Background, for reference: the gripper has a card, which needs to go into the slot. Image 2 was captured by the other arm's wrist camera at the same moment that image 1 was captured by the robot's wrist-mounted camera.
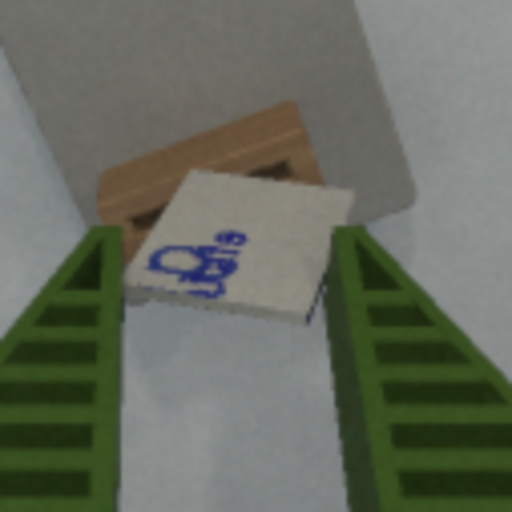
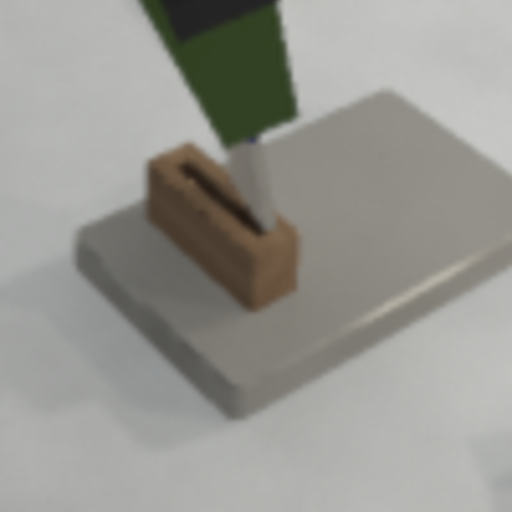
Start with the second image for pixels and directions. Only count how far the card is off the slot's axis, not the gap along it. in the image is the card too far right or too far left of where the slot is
too far right
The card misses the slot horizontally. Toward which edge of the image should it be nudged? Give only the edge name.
left
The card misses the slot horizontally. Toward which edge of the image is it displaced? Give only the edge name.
right
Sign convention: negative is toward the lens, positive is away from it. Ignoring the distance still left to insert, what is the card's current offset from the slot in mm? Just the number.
-7.2
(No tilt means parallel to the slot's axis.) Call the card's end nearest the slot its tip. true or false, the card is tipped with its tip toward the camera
true
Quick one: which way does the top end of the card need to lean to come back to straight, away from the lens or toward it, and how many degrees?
Toward the lens, 16°
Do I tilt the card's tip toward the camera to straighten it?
No.
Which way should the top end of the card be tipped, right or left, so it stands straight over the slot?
It should be tipped right.
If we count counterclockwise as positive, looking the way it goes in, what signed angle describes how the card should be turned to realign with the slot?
22°
